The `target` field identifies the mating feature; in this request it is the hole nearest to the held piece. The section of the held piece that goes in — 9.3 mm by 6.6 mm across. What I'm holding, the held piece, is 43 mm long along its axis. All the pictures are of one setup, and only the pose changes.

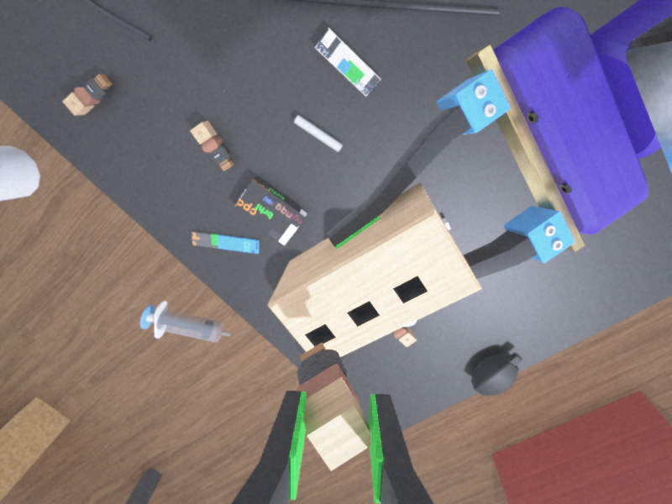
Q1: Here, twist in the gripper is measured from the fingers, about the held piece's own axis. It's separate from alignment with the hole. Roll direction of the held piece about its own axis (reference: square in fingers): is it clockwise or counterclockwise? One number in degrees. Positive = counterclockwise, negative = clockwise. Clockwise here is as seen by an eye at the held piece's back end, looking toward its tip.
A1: 29

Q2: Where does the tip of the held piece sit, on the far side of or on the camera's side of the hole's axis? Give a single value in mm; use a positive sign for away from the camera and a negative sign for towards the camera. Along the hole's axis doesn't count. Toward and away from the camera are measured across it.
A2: 0

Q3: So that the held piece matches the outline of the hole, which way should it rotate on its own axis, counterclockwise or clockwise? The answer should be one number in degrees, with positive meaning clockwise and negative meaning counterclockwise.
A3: -7

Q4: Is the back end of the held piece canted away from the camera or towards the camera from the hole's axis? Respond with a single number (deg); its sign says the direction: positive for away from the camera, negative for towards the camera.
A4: -14

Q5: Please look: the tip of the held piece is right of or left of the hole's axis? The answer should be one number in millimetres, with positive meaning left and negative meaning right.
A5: 0
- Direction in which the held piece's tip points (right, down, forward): [-0.22, -0.21, 0.95]

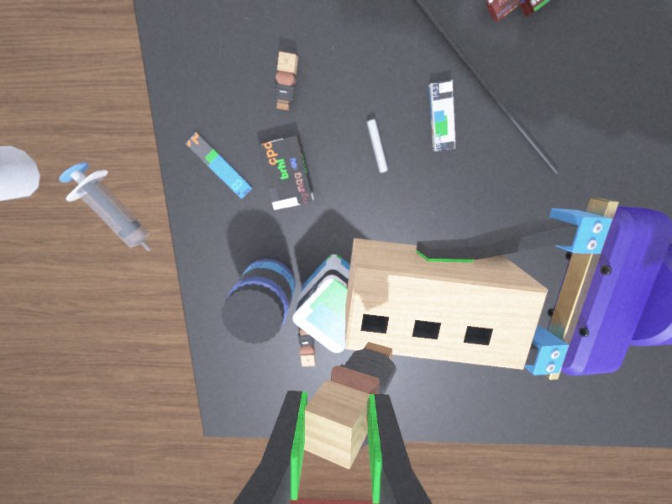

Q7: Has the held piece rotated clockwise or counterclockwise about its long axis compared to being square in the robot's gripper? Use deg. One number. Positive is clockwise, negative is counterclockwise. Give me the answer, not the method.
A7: 0

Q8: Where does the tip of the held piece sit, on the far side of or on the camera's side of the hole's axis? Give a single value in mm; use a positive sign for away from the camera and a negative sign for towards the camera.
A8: 5

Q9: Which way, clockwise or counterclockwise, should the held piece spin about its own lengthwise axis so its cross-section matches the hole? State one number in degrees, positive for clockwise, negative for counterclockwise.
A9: 4

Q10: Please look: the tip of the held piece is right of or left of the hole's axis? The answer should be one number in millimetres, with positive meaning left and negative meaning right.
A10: 0
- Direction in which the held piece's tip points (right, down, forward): [0.43, -0.26, 0.86]

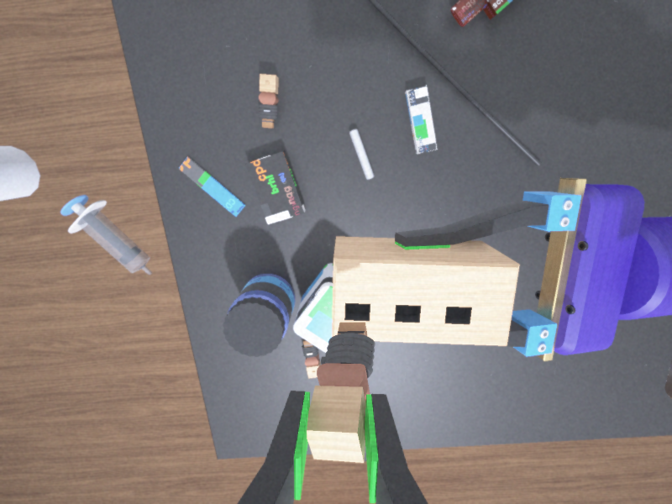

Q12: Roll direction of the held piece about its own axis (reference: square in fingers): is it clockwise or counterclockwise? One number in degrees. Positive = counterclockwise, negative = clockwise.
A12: 10

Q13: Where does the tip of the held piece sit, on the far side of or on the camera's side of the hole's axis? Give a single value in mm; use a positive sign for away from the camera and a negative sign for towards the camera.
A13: -2

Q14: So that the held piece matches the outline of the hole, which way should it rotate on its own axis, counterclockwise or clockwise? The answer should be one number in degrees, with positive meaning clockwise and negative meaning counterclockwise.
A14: 9

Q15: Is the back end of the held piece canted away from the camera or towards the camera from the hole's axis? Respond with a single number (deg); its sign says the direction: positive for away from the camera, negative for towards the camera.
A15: 17

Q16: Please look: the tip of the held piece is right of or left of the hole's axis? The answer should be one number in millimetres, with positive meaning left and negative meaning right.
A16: 2
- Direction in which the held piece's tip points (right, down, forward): [0.16, -0.52, 0.84]

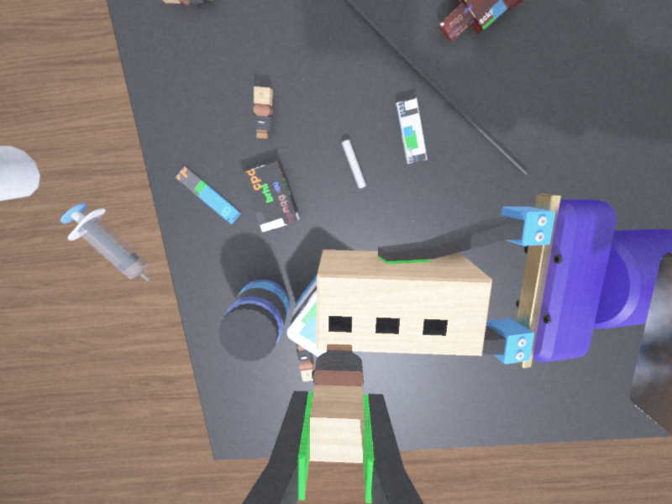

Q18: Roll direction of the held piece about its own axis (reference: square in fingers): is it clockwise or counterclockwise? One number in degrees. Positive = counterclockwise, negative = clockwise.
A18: 0

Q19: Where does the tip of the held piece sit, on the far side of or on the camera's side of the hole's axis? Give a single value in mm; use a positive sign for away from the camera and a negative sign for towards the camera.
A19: 0

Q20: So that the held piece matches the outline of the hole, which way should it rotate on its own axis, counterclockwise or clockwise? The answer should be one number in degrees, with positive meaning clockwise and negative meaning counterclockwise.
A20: 0

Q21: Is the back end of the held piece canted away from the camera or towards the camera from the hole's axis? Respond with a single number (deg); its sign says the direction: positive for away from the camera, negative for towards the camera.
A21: 0

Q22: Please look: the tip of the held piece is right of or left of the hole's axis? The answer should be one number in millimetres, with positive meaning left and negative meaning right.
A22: 0
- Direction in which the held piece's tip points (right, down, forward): [0.03, -0.24, 0.97]

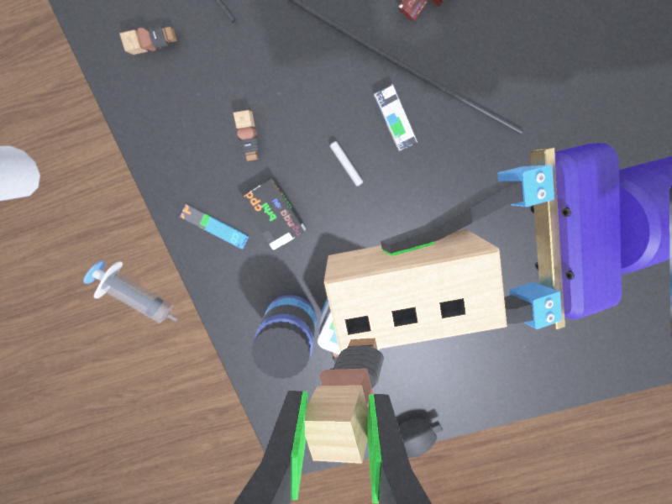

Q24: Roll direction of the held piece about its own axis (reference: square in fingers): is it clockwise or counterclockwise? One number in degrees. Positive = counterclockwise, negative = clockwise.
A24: 16

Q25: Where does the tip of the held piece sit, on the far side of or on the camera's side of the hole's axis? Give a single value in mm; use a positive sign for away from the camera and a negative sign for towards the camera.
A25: -3

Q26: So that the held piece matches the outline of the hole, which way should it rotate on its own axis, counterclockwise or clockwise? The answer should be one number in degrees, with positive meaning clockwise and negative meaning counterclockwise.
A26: 2

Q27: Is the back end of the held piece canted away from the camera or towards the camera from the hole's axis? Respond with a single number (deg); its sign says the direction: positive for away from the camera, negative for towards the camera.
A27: 4

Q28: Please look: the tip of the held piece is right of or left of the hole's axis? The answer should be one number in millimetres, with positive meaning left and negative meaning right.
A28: -2
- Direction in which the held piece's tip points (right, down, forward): [0.28, -0.32, 0.91]

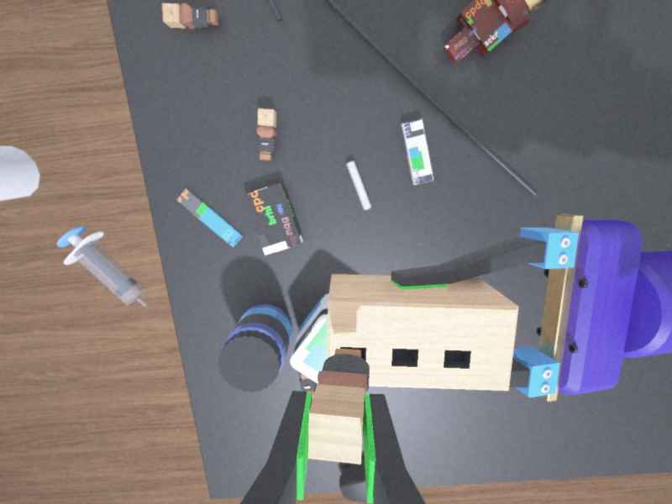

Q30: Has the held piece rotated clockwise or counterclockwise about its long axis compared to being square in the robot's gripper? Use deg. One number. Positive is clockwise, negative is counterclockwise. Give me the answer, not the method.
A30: 0

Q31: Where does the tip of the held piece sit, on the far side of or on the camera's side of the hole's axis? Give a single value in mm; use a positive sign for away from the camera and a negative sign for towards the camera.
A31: -4

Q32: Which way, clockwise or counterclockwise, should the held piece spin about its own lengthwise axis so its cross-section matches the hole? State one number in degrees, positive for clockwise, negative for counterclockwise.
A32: 0

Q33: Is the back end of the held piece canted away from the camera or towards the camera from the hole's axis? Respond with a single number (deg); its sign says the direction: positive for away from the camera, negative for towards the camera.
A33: 0

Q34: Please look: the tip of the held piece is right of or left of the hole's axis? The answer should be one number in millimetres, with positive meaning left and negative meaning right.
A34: 2
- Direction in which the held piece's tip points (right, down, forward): [0.11, -0.18, 0.98]

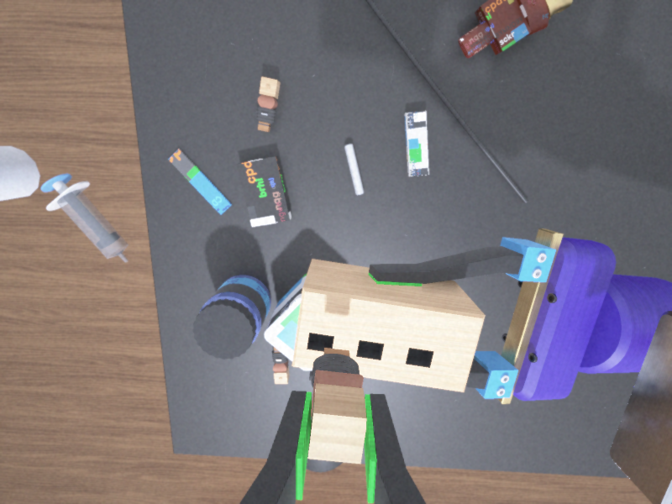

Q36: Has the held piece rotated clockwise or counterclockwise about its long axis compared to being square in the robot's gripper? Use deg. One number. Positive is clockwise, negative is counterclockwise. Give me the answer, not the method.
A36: 6

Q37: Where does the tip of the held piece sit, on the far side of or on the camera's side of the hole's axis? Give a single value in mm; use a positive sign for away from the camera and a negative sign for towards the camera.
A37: -2

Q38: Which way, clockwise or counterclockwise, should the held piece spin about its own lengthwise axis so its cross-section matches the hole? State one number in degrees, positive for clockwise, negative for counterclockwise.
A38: 2

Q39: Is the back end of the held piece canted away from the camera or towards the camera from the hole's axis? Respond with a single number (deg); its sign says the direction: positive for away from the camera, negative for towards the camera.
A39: -4

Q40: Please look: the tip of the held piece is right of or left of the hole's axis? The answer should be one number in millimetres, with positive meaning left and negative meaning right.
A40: -6
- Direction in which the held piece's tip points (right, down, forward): [-0.01, -0.18, 0.98]

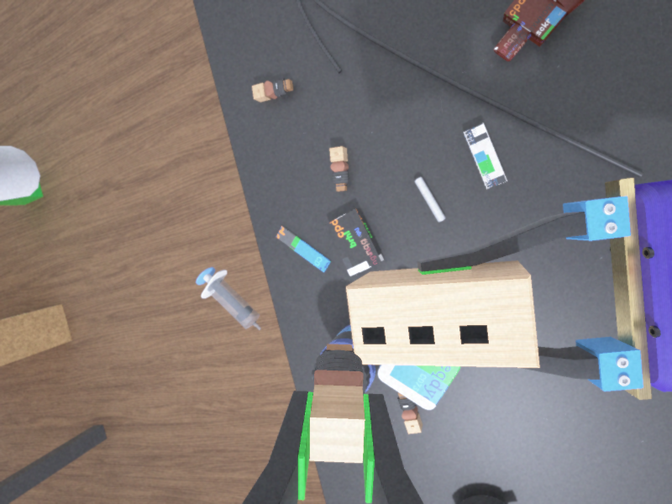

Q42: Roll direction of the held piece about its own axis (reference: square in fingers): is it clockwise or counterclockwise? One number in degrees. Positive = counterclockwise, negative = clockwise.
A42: 0

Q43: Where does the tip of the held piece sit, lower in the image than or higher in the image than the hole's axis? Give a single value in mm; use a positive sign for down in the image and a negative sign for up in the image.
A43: -2

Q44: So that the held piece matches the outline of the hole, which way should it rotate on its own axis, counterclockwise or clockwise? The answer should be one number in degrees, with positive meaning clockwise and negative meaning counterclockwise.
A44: -11

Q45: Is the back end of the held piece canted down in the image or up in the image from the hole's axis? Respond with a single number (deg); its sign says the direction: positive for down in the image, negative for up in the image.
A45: 8

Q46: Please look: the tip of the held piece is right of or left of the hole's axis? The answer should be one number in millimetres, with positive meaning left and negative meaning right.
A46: 6
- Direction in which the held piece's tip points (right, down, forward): [0.03, -0.24, 0.97]
